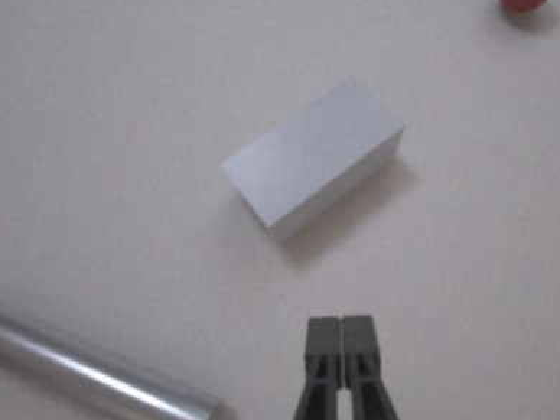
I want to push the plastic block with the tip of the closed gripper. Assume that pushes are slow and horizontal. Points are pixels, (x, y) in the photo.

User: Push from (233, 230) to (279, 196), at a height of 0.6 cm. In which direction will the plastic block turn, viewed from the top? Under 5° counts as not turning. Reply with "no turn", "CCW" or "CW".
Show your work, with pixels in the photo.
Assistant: In the photo, it goes mostly right.
The center of mass is at (315, 159). Projected to the push's height, it's at (317, 167).
The push's line passes through the center of mass.
Pushing right, through the center of mass, slides it with almost no turn.
Answer: no turn
